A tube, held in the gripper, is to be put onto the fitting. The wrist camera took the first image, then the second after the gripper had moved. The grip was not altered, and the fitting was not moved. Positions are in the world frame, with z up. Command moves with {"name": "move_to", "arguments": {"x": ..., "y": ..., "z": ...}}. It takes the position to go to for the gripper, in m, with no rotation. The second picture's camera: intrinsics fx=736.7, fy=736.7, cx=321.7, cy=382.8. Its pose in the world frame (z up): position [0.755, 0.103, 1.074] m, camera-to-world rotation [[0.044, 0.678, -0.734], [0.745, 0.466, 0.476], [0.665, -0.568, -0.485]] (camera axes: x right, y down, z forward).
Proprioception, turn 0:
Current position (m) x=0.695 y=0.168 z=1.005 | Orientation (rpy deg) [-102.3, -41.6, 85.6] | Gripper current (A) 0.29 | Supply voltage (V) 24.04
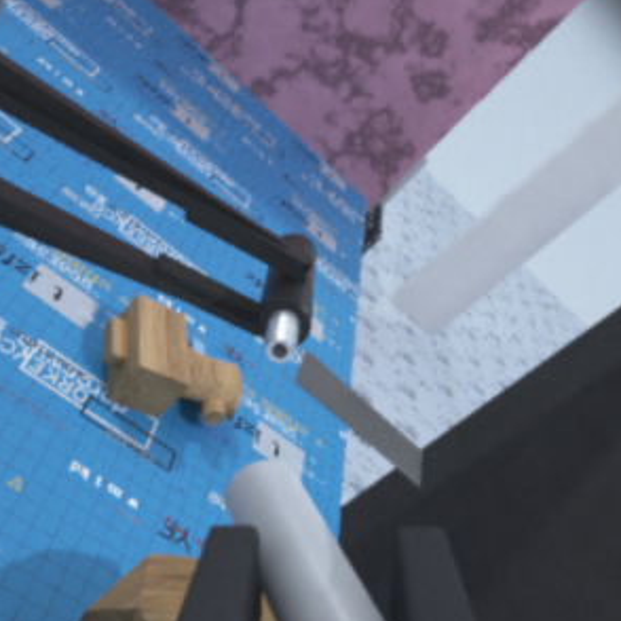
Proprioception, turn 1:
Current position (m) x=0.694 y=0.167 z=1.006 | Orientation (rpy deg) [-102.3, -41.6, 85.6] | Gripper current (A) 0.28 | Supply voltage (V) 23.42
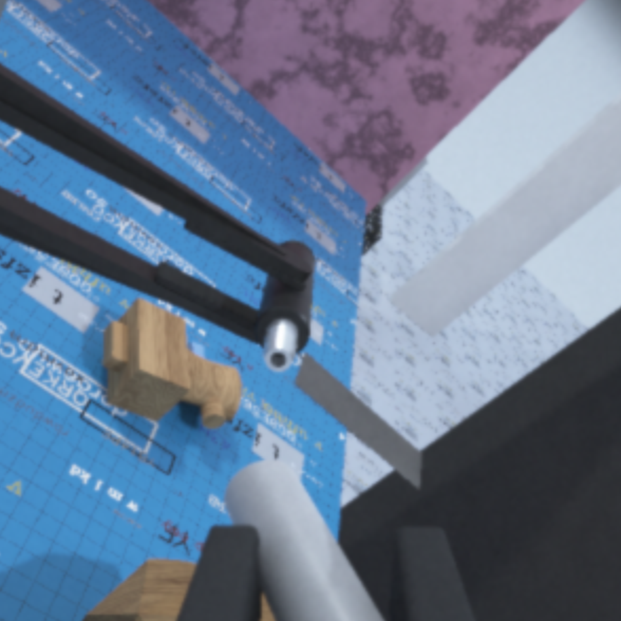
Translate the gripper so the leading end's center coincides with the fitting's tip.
{"name": "move_to", "arguments": {"x": 0.649, "y": 0.176, "z": 1.000}}
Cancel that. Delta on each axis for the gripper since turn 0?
x=-0.001 y=-0.001 z=0.001
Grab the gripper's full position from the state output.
x=0.694 y=0.167 z=1.006
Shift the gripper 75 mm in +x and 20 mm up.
{"name": "move_to", "arguments": {"x": 0.769, "y": 0.167, "z": 1.026}}
